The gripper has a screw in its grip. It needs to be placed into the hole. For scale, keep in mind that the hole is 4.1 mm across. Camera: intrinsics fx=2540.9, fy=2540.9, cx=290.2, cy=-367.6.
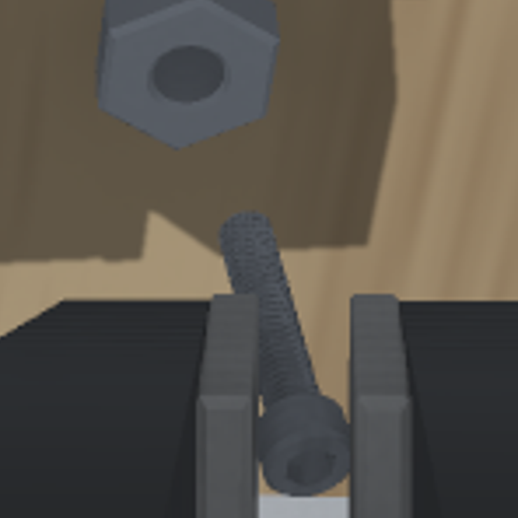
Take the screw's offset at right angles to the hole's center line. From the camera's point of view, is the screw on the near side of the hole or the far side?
The far side.

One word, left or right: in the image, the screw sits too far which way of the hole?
right

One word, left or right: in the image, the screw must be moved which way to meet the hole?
left

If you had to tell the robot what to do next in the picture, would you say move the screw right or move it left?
I'd say move it left.

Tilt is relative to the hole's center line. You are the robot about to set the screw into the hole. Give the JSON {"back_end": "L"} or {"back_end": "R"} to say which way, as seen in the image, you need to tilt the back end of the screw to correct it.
{"back_end": "L"}
